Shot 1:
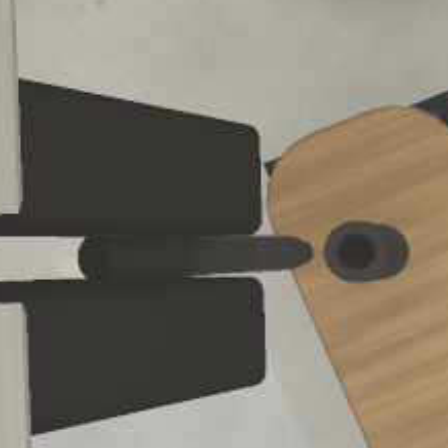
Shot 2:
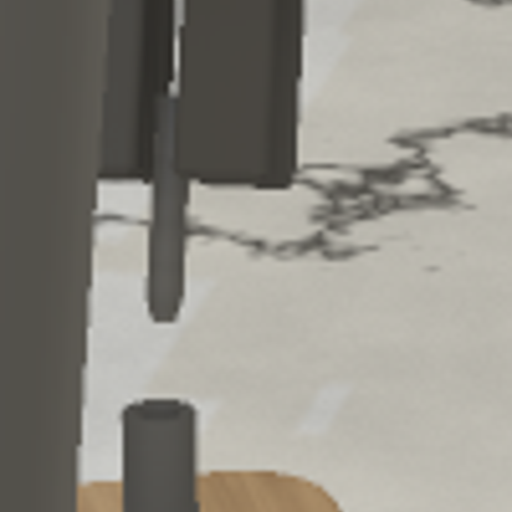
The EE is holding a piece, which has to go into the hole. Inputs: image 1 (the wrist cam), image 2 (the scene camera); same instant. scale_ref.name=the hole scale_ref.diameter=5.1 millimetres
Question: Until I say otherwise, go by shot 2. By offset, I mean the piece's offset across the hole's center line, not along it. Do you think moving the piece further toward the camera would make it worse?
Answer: No
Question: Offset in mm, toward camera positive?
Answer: -3 mm
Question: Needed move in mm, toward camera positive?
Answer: 3 mm
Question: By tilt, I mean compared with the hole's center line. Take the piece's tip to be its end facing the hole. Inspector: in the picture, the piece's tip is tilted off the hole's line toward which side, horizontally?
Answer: Left
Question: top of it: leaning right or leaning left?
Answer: right
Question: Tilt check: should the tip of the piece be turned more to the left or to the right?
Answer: right
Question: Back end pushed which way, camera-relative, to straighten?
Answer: Toward the camera.
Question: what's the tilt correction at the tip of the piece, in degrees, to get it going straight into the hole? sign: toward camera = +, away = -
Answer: -23°
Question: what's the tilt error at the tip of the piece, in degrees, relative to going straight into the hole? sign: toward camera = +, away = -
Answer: +23°
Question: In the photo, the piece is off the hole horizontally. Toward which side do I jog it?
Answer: The left side
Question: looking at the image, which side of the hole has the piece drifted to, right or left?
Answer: right
